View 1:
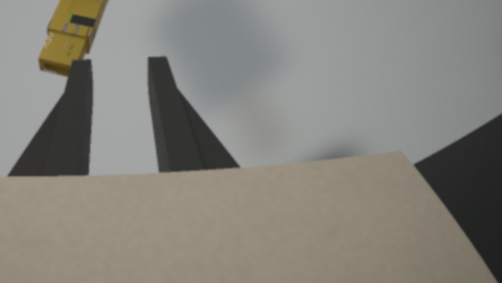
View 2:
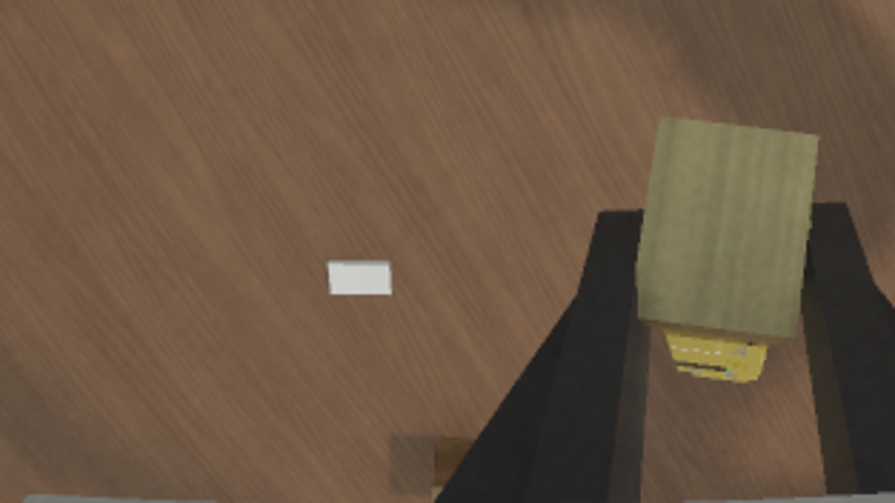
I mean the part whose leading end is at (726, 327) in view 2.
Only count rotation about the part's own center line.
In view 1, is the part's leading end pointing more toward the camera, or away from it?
toward
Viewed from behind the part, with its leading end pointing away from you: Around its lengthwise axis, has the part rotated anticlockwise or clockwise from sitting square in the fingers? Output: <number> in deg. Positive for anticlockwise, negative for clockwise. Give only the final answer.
-10
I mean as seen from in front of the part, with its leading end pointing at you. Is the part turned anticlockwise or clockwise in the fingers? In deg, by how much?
anticlockwise, 10°
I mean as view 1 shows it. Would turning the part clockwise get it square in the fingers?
yes
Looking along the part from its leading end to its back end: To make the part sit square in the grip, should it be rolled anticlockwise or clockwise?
clockwise
